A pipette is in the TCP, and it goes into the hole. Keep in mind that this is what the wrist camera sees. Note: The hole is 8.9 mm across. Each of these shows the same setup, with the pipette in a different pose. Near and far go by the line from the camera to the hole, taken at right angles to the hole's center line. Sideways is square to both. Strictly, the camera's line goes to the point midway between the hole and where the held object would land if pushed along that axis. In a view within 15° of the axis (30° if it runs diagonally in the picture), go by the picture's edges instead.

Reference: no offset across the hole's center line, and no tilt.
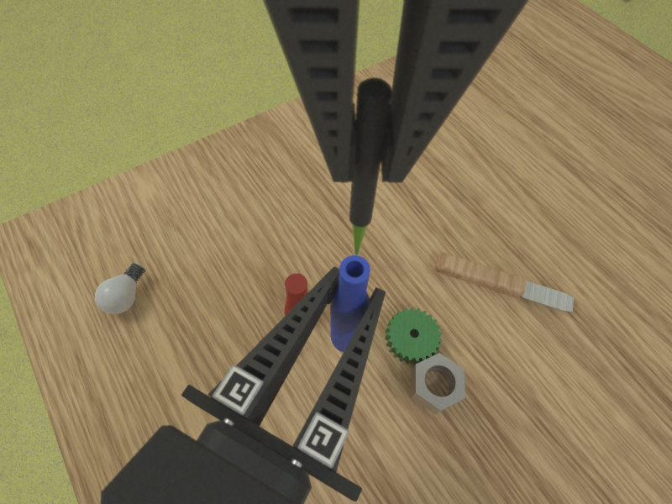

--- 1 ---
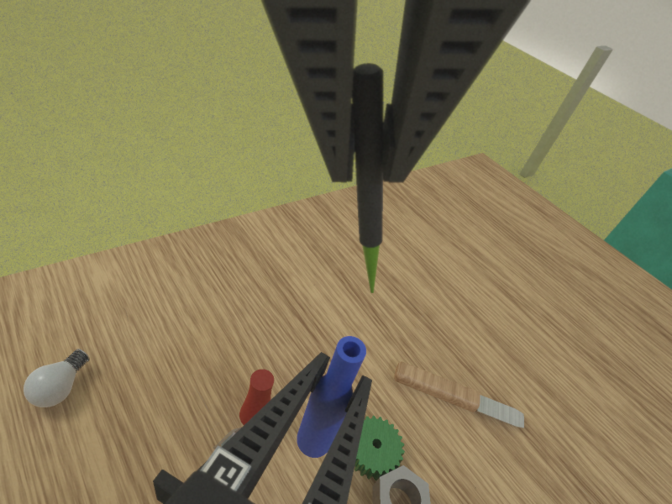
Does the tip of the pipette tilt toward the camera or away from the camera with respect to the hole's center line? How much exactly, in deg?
Away, 6 degrees

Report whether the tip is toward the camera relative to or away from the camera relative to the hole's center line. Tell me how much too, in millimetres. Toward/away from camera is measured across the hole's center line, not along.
Away, 1.5 mm

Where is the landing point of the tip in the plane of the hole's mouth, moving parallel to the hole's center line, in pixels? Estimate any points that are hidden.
[350, 345]

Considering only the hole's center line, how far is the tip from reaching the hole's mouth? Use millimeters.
43.7 mm

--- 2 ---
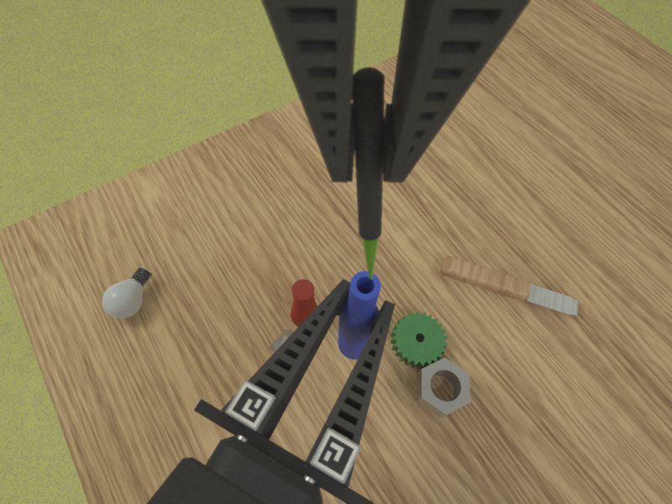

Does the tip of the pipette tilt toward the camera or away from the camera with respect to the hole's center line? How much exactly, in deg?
Toward, 11 degrees

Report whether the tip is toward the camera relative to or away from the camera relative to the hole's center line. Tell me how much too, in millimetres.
Toward, 4.9 mm

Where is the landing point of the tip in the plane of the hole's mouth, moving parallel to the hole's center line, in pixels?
[367, 295]

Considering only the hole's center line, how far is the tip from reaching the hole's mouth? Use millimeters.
22.8 mm

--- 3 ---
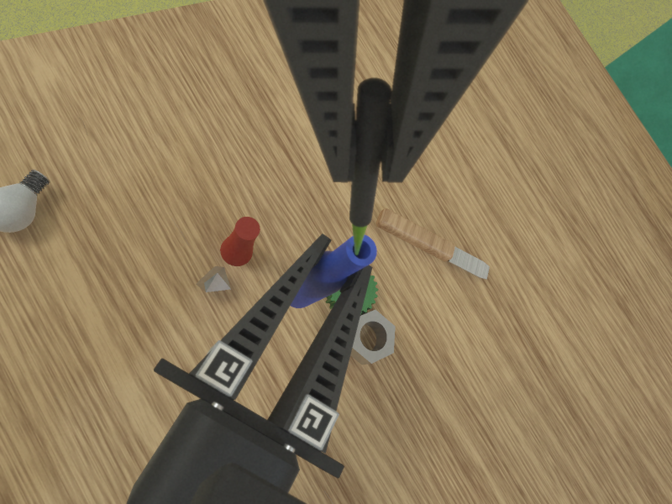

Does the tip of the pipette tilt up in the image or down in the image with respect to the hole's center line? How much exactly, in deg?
Down, 12 degrees

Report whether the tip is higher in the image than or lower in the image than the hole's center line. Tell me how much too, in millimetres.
Lower, 2.2 mm

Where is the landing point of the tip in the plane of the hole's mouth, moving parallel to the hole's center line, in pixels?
[356, 254]

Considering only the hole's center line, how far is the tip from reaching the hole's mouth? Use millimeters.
0.6 mm

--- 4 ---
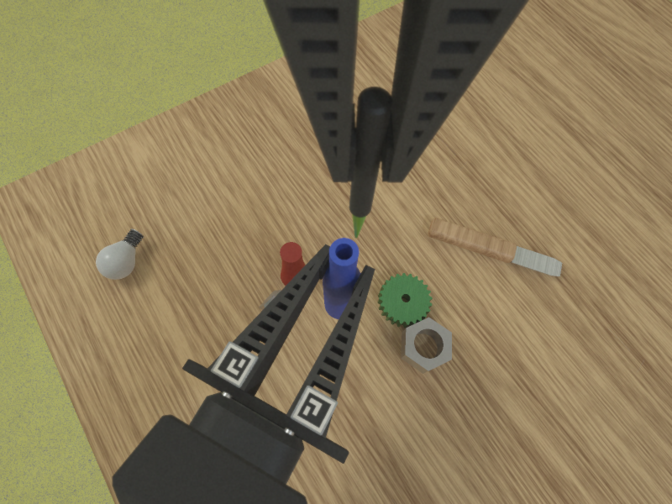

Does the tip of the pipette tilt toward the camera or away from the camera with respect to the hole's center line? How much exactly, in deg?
0 degrees

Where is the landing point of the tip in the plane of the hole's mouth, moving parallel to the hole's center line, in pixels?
[354, 252]

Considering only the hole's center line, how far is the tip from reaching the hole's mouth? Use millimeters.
21.2 mm

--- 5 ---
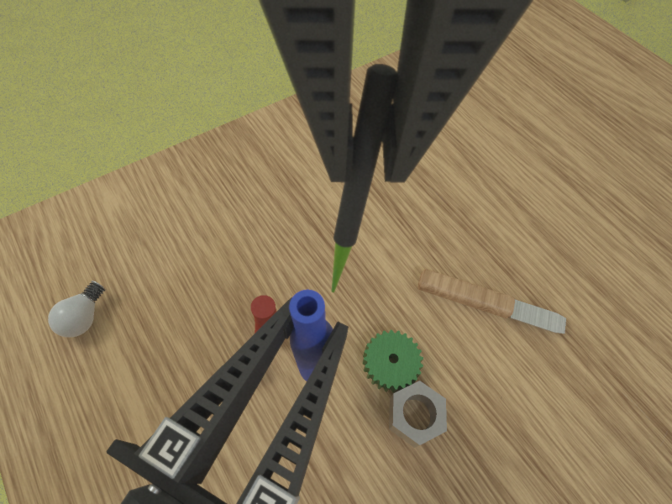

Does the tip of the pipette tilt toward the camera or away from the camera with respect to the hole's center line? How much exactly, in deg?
Toward, 16 degrees

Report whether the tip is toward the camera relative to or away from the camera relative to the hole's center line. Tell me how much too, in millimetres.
Away, 4.6 mm

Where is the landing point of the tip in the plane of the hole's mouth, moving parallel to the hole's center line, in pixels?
[333, 293]

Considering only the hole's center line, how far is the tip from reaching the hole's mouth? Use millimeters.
2.7 mm

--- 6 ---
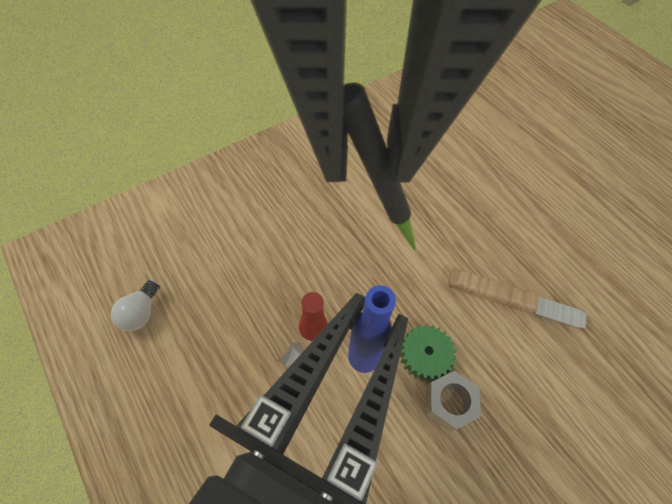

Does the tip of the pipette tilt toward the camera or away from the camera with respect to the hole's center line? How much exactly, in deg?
Away, 7 degrees

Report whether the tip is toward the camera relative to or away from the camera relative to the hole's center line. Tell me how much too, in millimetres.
Away, 16.6 mm

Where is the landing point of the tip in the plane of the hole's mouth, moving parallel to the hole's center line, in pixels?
[404, 274]

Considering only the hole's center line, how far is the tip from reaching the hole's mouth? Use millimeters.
28.8 mm

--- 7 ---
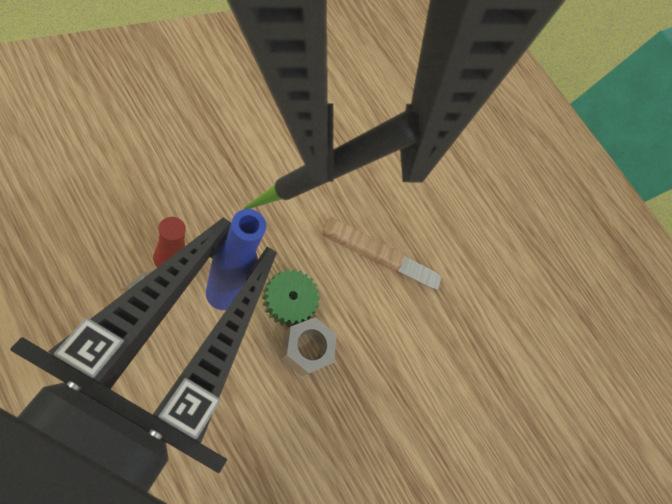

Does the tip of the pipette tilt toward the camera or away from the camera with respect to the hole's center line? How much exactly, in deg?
Away, 2 degrees

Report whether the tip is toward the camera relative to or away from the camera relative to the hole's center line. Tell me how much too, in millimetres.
Away, 4.9 mm

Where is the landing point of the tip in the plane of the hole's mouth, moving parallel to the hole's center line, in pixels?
[243, 211]

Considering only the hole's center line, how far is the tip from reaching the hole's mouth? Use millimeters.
3.7 mm
